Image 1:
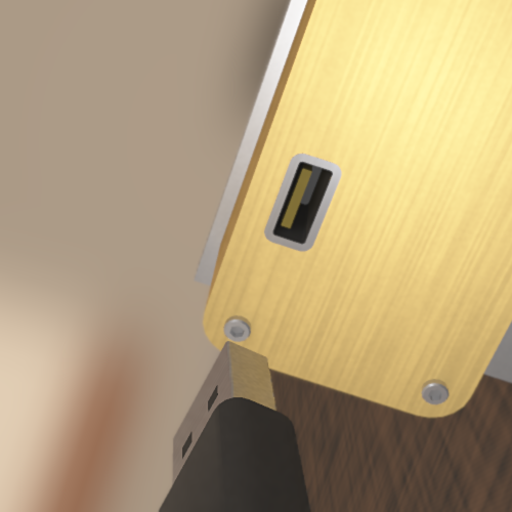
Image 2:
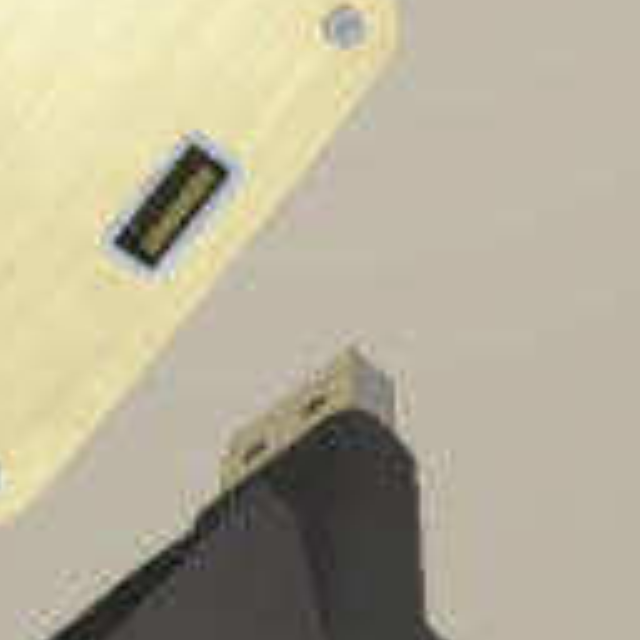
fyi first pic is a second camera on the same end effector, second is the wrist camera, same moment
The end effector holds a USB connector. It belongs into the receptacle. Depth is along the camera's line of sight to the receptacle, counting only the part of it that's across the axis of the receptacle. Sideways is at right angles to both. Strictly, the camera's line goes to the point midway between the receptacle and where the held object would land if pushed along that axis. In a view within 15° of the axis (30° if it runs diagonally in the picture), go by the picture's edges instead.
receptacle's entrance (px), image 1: (302, 203)
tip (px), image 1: (219, 398)
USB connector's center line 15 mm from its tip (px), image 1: (226, 494)
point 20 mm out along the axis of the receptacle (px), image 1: (294, 281)
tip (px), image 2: (309, 414)
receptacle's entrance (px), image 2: (171, 207)
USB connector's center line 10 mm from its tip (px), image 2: (305, 480)
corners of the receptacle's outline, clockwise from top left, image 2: (191, 140), (233, 170), (152, 272), (109, 242)
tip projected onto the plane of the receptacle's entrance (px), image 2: (226, 245)
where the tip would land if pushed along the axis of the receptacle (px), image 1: (258, 188)

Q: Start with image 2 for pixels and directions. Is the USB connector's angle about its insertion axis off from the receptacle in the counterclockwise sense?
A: No.

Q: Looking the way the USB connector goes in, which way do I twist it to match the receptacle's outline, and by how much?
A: Counterclockwise, 9°

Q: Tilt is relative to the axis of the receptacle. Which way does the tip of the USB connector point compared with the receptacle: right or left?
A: Right

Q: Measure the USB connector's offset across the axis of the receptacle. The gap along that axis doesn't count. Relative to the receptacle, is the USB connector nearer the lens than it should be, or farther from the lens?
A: Farther

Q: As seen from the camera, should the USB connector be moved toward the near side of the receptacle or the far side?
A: near

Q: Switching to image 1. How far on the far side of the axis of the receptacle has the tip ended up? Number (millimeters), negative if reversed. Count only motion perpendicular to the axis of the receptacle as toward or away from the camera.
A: -1.3

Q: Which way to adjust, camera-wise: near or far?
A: Far.
